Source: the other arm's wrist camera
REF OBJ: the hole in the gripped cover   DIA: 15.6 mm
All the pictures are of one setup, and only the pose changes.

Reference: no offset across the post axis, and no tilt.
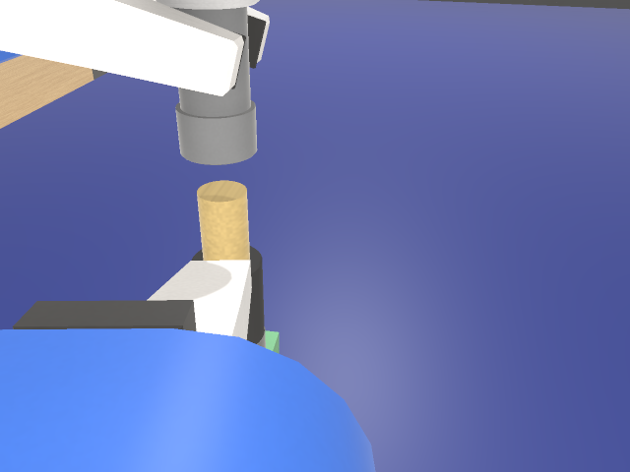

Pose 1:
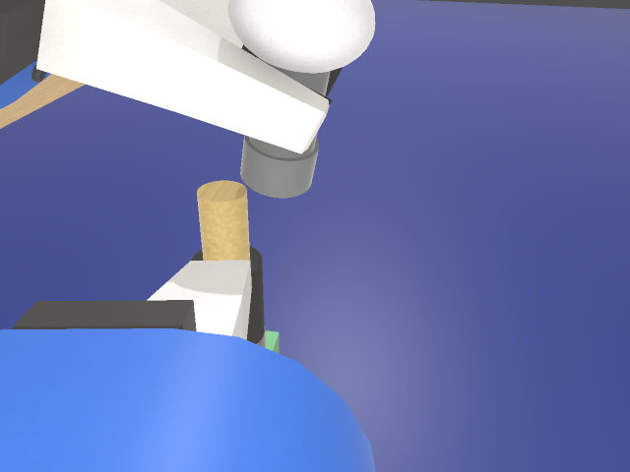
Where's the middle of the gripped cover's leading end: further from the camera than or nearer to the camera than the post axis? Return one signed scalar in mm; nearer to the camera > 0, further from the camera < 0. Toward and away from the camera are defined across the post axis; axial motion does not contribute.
-3

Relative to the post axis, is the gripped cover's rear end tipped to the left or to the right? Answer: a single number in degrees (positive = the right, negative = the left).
8

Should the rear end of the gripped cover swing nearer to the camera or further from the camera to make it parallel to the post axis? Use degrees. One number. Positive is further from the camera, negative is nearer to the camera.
11
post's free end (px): (222, 190)
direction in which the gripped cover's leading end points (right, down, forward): [-0.18, 0.75, 0.64]

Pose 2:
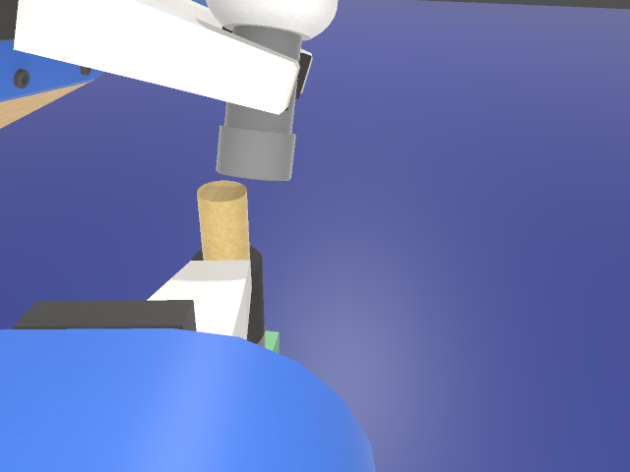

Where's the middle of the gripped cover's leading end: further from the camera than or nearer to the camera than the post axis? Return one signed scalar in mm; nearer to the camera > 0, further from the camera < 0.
3

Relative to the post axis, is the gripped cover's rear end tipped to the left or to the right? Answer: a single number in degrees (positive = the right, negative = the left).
8

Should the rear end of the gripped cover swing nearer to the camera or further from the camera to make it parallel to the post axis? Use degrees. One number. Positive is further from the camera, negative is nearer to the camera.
-18
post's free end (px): (222, 190)
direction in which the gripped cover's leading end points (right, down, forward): [-0.12, 0.97, 0.20]

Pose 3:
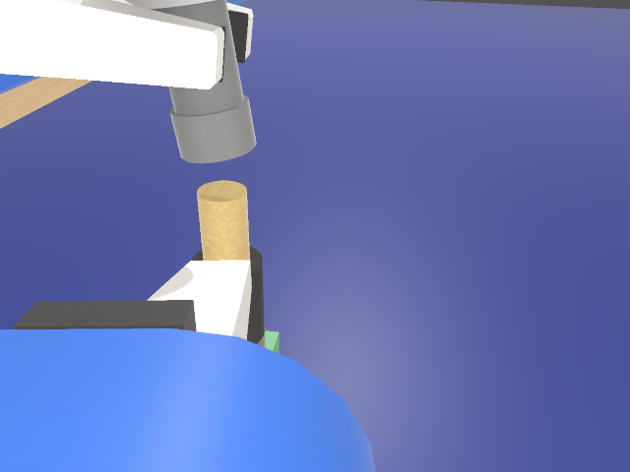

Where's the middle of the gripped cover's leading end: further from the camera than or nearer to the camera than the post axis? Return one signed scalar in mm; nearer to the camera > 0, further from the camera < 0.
0

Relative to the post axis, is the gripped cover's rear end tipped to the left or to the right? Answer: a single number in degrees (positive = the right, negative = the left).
-7

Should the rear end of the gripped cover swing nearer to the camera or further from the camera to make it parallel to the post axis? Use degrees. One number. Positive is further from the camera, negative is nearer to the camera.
-3
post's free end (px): (222, 190)
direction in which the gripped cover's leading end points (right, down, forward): [0.12, 0.87, 0.47]

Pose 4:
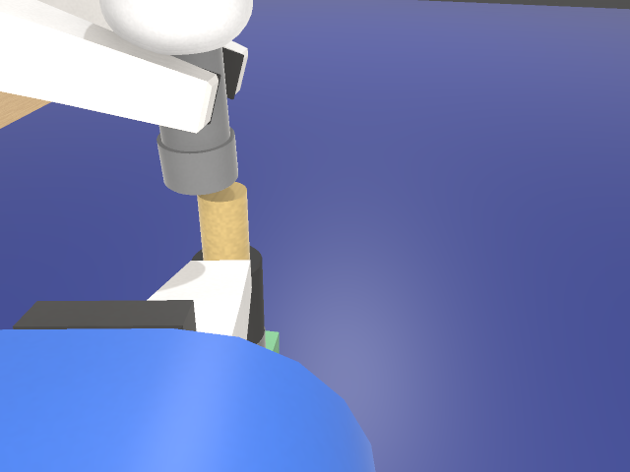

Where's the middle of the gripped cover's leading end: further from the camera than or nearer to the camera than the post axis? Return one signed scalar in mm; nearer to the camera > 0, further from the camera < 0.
-2

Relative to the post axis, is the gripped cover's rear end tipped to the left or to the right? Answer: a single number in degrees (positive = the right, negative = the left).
-2

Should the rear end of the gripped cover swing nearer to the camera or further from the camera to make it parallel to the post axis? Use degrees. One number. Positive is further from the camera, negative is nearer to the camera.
5
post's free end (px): (222, 190)
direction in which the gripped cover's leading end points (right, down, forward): [0.00, 0.82, 0.58]

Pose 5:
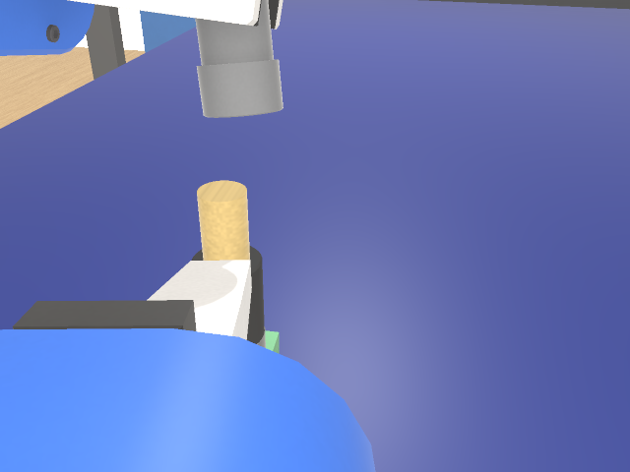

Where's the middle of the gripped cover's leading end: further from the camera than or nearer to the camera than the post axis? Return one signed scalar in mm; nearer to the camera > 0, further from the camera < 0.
3

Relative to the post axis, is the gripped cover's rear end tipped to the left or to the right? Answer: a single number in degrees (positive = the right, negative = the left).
-4

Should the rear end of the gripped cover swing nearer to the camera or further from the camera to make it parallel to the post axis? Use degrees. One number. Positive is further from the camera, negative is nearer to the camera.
-13
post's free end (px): (222, 190)
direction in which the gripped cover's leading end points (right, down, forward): [0.08, 0.95, 0.31]

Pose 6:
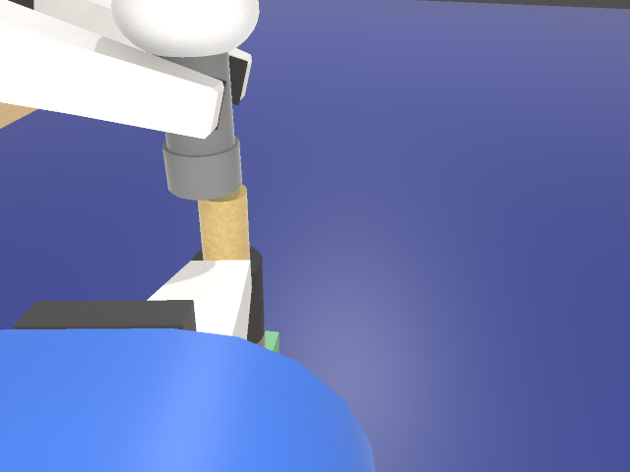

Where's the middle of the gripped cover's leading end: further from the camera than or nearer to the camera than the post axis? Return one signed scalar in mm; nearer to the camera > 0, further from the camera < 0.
-2

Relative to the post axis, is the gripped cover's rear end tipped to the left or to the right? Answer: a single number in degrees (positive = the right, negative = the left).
-1
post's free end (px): (222, 190)
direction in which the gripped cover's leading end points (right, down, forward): [0.00, 0.86, 0.50]

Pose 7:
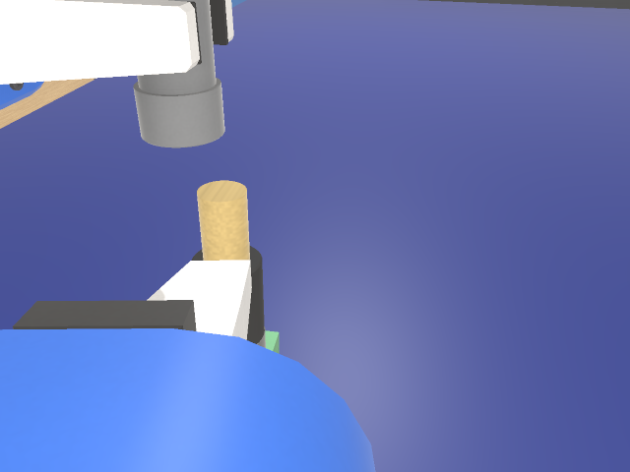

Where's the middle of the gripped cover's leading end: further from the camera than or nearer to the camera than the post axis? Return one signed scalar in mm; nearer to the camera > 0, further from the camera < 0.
7

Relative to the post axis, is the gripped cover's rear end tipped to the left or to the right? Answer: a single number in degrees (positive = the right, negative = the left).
-1

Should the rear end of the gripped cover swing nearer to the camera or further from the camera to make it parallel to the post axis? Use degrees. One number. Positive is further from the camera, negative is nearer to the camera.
0
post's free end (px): (222, 190)
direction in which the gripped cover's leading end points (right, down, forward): [-0.01, 0.86, 0.51]
